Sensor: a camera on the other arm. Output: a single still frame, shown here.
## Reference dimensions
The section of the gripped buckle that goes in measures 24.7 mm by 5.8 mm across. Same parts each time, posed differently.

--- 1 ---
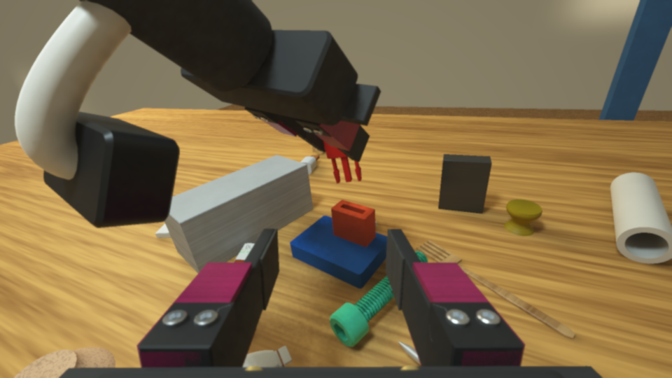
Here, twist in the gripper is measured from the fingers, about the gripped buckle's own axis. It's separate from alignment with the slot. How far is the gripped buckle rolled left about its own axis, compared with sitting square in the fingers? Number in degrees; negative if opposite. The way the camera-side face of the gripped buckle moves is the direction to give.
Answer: -23
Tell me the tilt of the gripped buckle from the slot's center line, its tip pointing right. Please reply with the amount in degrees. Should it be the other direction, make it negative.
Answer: 8
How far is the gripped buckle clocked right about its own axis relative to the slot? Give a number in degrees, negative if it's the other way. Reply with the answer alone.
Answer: 23
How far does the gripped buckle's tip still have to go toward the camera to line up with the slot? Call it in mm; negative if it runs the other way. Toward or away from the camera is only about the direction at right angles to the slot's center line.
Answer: -1.3
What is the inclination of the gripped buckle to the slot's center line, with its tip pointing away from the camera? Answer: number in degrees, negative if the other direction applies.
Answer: -4
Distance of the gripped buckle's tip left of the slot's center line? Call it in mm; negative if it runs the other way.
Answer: 1.5
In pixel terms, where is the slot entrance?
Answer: (352, 208)
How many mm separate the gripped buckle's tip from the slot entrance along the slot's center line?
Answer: 30.0 mm

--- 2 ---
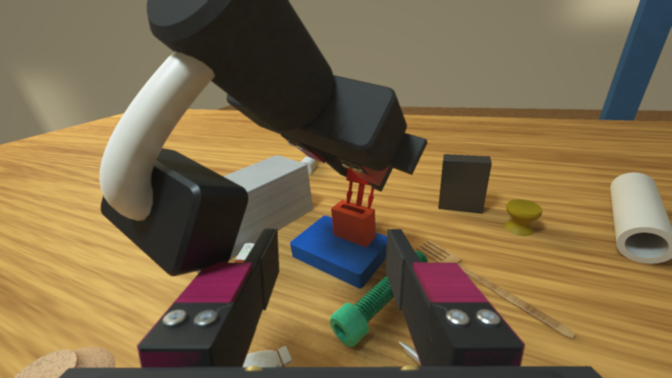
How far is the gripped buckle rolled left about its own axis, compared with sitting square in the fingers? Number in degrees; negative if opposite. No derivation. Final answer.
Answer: -21
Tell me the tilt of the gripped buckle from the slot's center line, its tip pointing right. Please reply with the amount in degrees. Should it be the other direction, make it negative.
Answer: -10
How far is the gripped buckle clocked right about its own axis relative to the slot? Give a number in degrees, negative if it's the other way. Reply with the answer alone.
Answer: 21
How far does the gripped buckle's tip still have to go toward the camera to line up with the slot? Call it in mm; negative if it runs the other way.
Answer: -3.5
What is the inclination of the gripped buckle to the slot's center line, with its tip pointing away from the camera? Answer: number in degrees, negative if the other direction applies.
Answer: 2
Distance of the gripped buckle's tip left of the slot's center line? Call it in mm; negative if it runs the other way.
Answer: -5.9
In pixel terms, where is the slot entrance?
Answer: (352, 208)
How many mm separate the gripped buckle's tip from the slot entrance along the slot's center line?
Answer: 6.1 mm

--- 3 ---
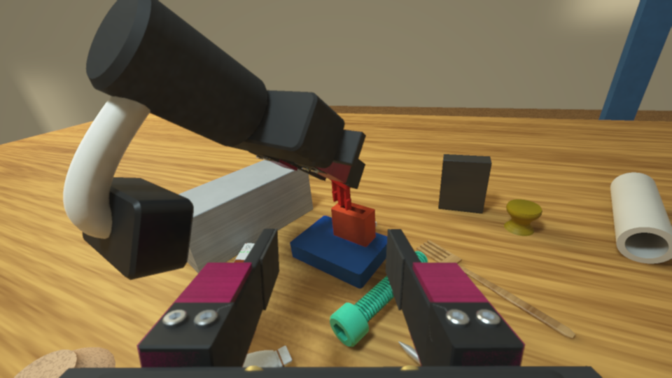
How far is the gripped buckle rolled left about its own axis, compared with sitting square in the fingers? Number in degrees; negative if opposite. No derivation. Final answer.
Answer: 18
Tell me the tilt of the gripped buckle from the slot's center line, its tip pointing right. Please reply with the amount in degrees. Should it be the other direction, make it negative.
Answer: 0
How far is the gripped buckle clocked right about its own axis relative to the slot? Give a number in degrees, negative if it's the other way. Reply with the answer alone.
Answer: -18
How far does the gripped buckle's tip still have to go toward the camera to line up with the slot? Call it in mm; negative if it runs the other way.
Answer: 7.9
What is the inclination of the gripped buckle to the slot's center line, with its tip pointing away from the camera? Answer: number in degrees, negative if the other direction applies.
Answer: 2
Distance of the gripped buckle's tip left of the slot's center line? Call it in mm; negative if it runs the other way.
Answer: 9.8
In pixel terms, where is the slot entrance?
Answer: (352, 208)
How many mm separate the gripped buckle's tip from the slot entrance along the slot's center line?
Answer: 0.5 mm

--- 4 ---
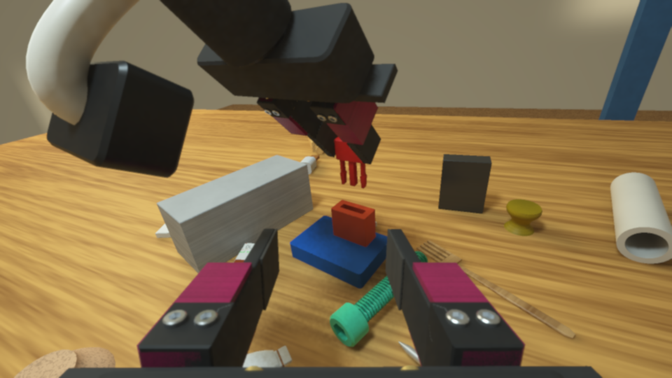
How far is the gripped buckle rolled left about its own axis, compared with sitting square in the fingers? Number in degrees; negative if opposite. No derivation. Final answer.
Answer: -5
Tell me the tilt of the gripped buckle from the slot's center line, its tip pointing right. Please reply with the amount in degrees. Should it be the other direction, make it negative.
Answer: 1
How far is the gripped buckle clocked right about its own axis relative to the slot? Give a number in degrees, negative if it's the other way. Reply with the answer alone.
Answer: 5
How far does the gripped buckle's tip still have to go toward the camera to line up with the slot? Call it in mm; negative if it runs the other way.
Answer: -3.3
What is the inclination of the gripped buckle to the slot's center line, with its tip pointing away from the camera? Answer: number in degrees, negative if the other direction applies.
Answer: 1
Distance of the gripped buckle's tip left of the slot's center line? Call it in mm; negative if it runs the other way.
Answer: -2.5
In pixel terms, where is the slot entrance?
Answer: (352, 208)
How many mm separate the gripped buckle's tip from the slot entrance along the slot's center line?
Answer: 26.9 mm

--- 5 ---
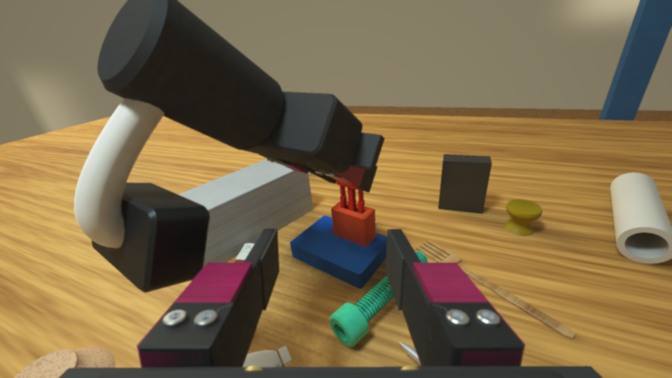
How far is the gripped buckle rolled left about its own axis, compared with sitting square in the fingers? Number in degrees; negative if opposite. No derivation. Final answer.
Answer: 0
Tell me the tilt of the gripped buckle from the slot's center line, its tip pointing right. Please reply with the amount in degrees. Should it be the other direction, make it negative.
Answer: 0
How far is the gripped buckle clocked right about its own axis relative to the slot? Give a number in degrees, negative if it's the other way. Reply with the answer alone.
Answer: 0
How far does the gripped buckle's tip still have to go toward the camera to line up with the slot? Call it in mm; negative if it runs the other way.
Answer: 0.0
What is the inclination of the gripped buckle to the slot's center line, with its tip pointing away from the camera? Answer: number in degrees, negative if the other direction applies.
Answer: 0
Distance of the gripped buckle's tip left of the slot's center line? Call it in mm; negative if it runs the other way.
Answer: 0.0
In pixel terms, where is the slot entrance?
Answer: (352, 208)
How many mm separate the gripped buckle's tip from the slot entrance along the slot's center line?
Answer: 0.1 mm

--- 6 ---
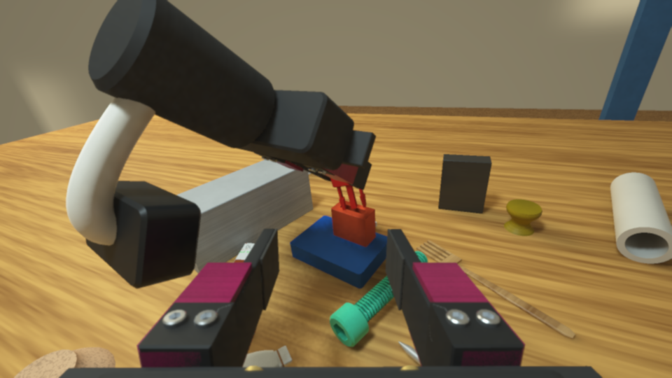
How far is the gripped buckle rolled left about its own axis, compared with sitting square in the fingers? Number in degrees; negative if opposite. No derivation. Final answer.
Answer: -24
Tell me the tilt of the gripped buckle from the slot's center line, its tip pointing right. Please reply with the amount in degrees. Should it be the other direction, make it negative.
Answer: 10
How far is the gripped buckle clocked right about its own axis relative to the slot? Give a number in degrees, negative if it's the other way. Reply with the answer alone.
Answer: 24
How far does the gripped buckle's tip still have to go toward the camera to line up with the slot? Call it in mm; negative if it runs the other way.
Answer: -1.8
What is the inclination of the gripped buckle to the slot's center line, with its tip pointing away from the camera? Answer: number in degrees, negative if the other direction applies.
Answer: -7
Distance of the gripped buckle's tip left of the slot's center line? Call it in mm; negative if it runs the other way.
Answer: -1.9
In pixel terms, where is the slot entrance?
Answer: (352, 208)
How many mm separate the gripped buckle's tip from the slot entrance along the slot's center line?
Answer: 2.5 mm

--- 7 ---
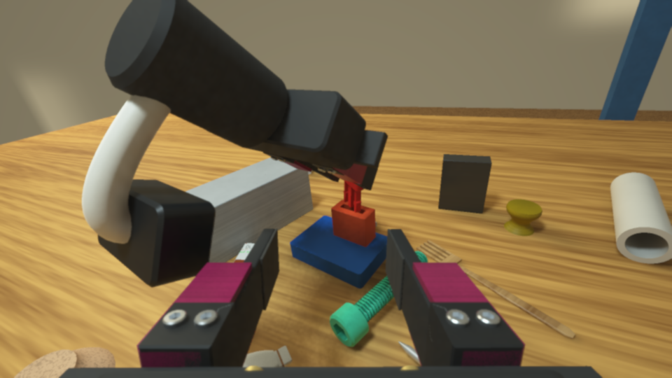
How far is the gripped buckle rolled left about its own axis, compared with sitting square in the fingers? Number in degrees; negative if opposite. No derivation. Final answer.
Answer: 27
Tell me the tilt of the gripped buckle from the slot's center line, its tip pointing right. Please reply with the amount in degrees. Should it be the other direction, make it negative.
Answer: -4
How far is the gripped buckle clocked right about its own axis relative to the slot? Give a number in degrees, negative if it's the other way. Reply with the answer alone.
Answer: -27
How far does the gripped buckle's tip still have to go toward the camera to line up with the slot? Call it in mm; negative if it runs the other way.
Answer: 3.4
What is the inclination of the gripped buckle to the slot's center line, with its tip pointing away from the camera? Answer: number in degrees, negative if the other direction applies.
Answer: 3
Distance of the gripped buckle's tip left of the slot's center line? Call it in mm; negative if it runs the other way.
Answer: 0.5
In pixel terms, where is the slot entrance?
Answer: (352, 208)
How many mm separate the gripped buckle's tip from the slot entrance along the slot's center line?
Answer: 1.1 mm
